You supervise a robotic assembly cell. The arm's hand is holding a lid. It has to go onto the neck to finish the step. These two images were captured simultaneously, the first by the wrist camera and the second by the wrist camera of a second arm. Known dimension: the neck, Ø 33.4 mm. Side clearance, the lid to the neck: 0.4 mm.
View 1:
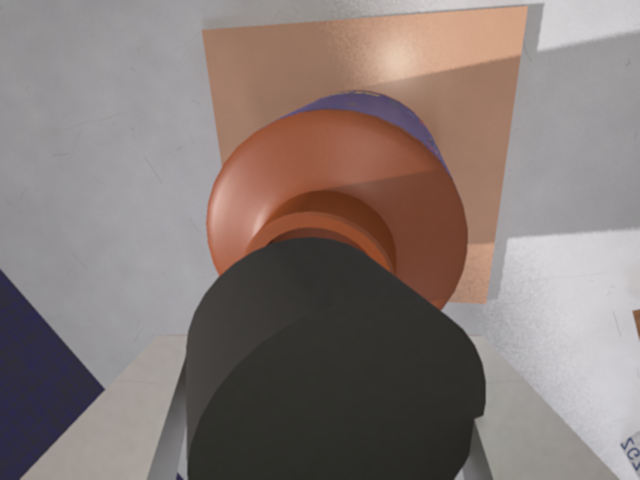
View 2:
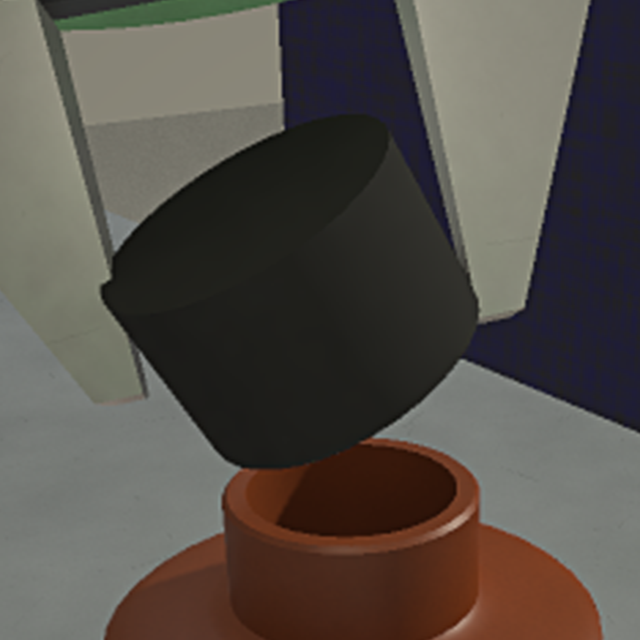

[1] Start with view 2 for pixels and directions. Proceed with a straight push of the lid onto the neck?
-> Not yet. Swing the lid's rear end 27° right and 10° farther from the camera, pivoting on its leading end. Shift the lid 0.0006 m right and 0.0008 m closer to the camera. Then slide it straight on.
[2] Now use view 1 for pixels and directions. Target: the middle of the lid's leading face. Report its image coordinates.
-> (300,341)
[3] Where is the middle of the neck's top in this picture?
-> (315,287)
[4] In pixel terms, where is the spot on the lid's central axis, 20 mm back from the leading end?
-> (342,422)
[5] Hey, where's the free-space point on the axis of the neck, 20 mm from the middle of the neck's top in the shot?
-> (293,349)
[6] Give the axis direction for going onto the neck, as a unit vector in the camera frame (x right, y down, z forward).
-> [0.17, -0.40, 0.90]
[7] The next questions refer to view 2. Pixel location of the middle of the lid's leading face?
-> (343,365)
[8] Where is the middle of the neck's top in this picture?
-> (352,487)
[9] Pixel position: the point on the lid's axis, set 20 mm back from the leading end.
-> (259,235)
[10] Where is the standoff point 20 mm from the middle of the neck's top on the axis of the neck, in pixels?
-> (347,341)
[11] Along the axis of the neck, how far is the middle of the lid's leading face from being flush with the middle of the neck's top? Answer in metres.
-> 0.0166 m
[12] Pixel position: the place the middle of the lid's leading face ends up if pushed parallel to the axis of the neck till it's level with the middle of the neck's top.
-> (347,484)
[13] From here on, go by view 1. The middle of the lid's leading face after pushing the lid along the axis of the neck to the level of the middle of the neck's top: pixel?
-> (317,291)
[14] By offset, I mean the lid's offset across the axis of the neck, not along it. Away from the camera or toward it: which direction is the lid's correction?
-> Toward the camera.
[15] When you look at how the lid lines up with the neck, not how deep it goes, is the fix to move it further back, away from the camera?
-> No
